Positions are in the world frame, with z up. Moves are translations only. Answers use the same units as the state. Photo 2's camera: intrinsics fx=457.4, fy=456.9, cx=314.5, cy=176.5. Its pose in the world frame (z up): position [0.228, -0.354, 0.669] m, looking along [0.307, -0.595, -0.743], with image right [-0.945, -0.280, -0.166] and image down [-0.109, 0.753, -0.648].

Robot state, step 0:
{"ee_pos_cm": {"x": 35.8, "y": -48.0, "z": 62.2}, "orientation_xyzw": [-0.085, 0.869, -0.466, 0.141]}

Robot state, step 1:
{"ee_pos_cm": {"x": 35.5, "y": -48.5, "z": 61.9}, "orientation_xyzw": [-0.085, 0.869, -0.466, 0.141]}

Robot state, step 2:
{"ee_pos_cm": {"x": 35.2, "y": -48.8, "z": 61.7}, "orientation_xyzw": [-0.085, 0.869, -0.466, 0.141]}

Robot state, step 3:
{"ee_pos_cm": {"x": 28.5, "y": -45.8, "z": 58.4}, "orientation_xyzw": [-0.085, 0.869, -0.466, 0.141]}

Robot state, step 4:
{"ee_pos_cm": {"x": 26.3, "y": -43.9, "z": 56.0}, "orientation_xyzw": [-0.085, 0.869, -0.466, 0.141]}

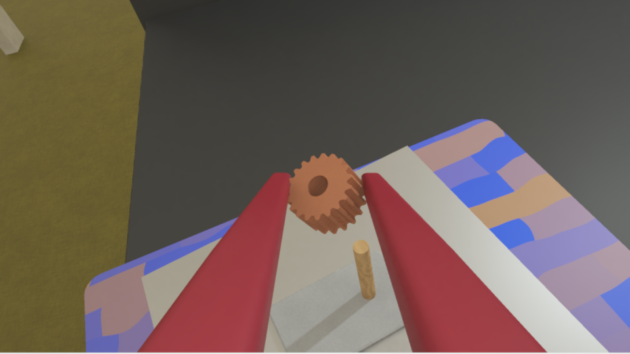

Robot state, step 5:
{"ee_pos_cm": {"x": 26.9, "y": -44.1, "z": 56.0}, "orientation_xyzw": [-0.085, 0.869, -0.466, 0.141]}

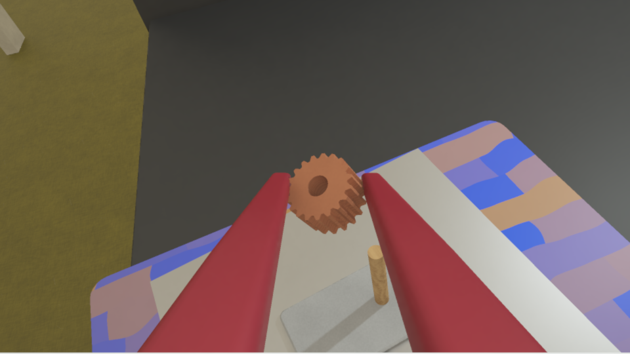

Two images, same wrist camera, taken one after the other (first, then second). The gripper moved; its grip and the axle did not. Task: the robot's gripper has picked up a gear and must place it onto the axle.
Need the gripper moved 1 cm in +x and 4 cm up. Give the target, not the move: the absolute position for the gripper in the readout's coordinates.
{"x": 27.9, "y": -44.1, "z": 60.0}

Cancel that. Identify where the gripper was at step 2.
{"x": 35.2, "y": -48.8, "z": 61.7}
